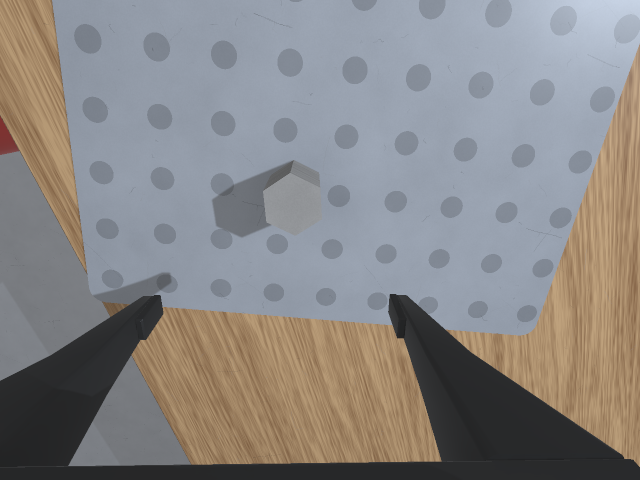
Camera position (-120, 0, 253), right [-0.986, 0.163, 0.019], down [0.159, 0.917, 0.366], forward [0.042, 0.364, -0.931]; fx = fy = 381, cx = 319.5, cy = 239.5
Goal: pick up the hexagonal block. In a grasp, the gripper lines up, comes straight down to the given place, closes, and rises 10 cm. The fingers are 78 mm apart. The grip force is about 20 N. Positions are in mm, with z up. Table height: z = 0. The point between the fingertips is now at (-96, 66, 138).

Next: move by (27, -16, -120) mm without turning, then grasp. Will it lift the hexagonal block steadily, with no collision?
No.

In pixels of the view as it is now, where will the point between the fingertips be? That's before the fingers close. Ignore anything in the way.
(246, 188)

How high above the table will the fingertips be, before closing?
18 mm
